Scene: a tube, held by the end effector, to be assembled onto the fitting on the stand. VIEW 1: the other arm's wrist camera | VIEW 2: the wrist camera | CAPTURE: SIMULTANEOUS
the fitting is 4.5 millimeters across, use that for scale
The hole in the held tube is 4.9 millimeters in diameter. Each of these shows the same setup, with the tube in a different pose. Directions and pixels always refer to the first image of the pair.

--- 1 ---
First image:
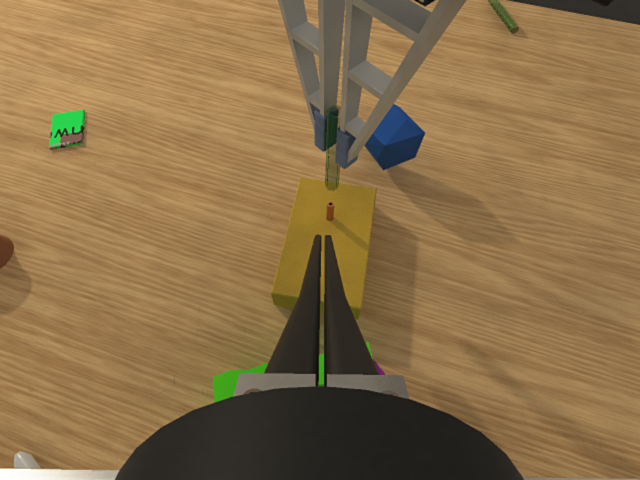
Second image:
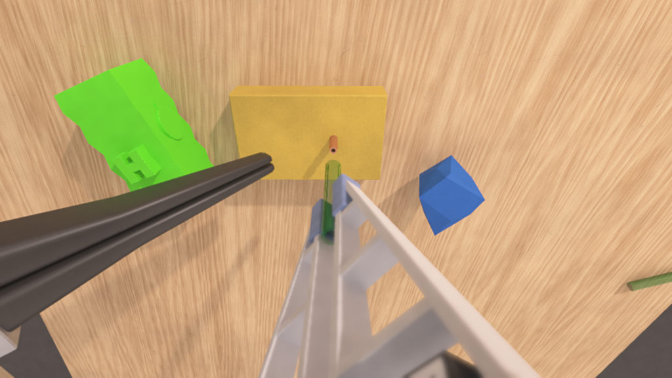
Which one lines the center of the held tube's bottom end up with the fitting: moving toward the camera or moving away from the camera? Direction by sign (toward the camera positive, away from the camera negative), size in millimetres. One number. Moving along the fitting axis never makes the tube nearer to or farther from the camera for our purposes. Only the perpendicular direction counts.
0.0
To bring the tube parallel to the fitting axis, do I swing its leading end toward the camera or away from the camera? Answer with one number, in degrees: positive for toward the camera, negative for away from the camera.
0.0
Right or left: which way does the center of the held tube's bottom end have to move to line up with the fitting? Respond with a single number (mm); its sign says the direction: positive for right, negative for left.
0.0
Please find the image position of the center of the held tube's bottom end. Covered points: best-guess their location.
(331, 185)

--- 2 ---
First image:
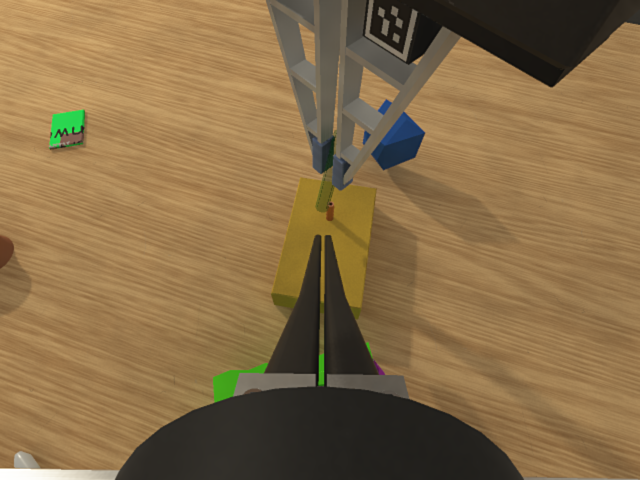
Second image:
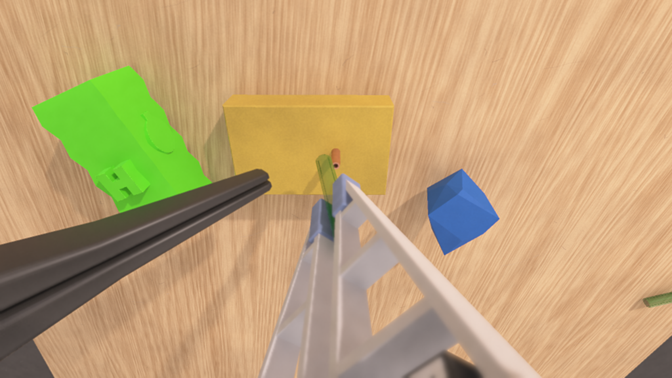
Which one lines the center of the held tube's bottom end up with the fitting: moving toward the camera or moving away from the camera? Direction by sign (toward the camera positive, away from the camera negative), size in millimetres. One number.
-4.8
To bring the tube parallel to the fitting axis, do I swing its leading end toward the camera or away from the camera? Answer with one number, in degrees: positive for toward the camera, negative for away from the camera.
-9.2
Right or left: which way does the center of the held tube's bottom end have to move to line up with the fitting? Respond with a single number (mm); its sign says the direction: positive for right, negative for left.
4.7
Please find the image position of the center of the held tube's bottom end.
(321, 207)

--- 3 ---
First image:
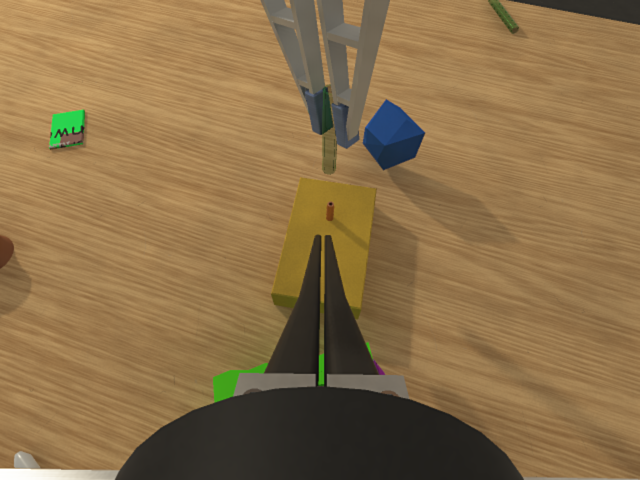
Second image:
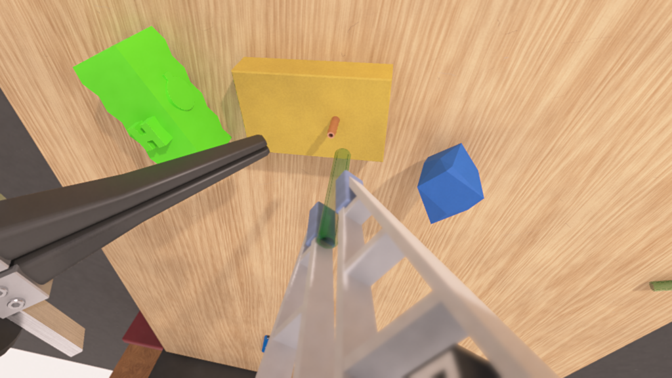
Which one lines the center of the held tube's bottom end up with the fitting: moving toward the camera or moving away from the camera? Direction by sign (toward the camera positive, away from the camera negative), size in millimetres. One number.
8.7
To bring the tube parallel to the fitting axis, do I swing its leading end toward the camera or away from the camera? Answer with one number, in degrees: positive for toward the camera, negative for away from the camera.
-2.3
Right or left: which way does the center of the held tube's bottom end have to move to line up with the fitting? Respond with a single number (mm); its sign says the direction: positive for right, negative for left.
1.9
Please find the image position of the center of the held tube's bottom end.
(328, 169)

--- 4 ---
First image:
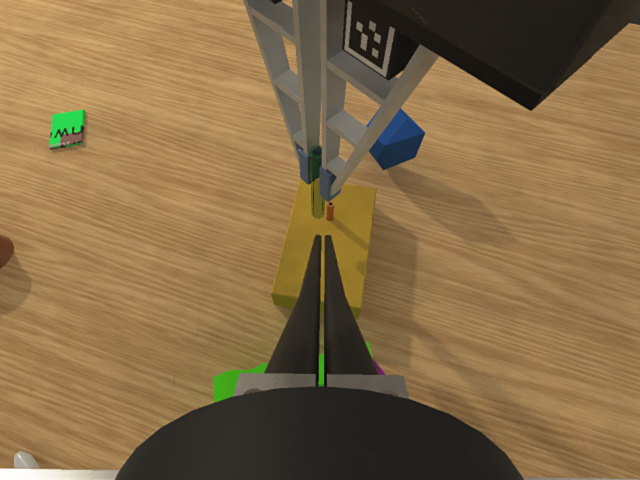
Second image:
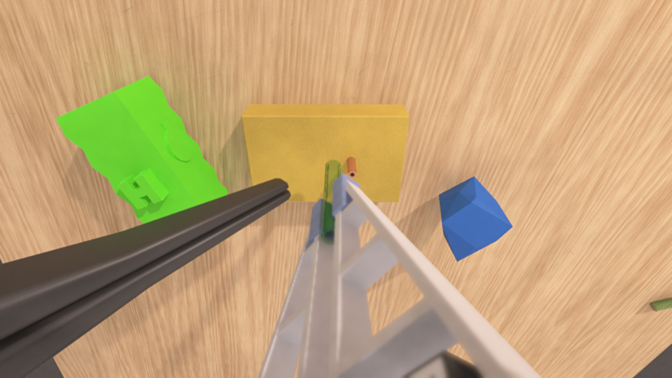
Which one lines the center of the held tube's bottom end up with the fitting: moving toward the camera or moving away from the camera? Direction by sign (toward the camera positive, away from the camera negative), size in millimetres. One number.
-7.9
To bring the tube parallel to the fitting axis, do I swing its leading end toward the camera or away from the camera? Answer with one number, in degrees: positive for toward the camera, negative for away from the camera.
0.0
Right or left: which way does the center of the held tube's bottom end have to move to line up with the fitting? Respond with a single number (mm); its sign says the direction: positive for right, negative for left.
6.7
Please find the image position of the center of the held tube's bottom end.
(317, 213)
